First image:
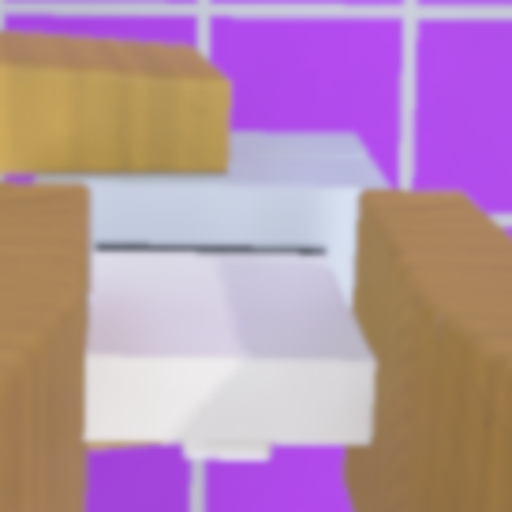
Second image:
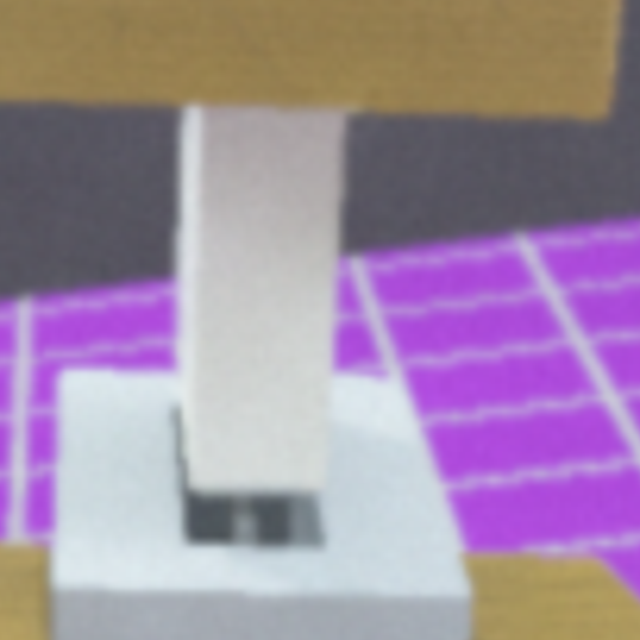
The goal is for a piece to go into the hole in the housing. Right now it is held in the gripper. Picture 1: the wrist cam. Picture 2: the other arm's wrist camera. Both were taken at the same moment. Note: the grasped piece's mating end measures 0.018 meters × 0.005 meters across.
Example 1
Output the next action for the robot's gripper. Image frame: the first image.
It's lined up and straight, so slide it straight in.
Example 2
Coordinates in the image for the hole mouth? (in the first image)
(210, 277)
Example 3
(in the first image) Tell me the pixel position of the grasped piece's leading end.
(209, 283)
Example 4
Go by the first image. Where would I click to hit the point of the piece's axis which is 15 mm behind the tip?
(219, 339)
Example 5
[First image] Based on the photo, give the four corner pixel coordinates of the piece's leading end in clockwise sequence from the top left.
(94, 250), (326, 254), (323, 316), (93, 312)
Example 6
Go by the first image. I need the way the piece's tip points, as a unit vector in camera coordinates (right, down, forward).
[-0.01, -0.26, 0.97]
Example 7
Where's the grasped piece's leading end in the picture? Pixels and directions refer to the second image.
(246, 423)
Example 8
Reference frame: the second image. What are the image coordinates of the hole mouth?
(244, 471)
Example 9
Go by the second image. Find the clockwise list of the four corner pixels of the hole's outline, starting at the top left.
(172, 404), (297, 406), (328, 549), (184, 545)
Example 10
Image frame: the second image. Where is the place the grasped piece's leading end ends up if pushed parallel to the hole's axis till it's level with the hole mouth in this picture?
(243, 472)
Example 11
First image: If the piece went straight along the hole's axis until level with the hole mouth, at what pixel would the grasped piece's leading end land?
(208, 277)
